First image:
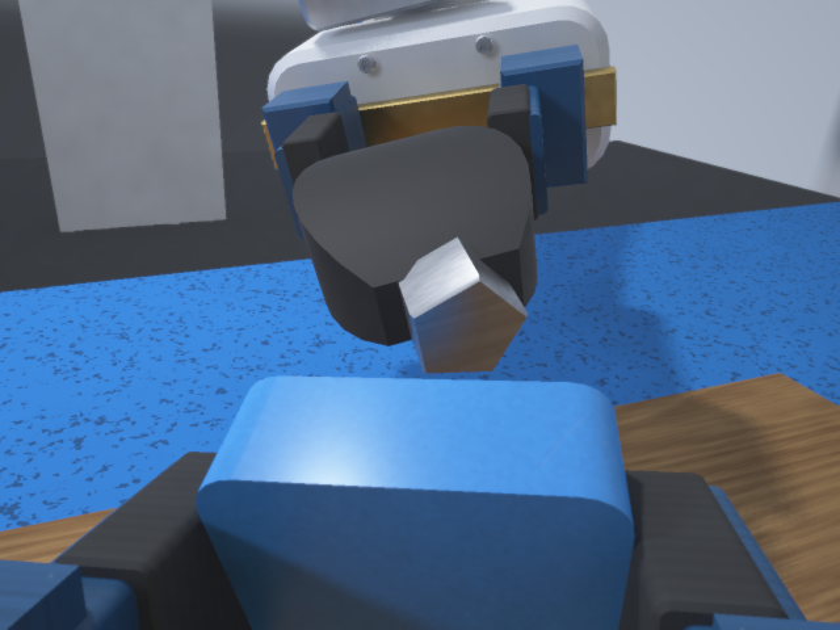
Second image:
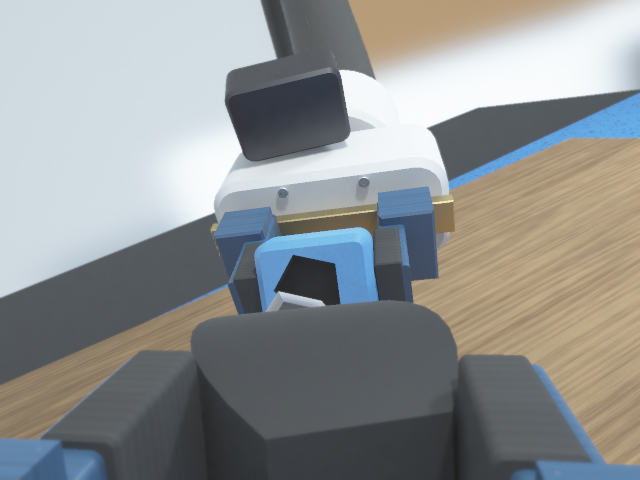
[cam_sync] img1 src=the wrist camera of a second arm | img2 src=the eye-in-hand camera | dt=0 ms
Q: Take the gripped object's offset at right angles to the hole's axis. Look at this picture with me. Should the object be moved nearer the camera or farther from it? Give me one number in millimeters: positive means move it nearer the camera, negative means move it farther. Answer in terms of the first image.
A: +2.8 mm
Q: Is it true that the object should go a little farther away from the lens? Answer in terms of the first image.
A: No
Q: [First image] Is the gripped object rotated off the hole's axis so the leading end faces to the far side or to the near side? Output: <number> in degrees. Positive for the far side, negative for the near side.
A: -2
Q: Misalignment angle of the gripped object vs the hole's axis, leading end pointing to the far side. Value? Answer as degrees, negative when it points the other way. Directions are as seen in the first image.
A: -2
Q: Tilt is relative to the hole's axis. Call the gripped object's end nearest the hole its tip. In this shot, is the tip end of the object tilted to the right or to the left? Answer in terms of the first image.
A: It's tilted to the right.
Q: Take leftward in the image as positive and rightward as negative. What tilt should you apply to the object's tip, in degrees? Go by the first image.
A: 20°
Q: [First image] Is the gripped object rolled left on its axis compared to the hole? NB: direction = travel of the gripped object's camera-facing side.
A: yes
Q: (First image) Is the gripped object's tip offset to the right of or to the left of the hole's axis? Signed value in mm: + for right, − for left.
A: 0.4
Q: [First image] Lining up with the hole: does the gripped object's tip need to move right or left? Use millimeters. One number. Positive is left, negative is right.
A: 0.4
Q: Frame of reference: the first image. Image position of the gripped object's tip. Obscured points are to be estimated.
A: (468, 333)
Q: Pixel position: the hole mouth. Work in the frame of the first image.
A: (450, 466)
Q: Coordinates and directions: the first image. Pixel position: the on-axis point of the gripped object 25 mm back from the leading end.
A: (431, 255)
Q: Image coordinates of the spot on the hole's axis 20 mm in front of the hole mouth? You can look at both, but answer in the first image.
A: (463, 356)
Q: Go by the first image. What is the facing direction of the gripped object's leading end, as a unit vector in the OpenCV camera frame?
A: [0.21, 0.56, -0.80]
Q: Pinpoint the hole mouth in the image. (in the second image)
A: (308, 287)
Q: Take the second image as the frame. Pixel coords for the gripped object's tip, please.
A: (291, 324)
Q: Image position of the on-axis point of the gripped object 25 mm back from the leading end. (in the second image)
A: (307, 355)
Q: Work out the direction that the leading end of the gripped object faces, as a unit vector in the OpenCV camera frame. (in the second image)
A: [-0.19, -0.09, 0.98]
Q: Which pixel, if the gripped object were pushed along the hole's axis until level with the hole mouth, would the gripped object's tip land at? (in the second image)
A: (310, 295)
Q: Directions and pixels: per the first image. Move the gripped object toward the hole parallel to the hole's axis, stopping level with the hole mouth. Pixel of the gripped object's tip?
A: (451, 481)
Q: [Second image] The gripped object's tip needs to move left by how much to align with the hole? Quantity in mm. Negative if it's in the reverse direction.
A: 0.4
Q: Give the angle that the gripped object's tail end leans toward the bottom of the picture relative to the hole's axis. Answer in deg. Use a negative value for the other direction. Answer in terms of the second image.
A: -3
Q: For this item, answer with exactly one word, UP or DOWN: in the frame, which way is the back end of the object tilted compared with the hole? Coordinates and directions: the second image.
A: UP
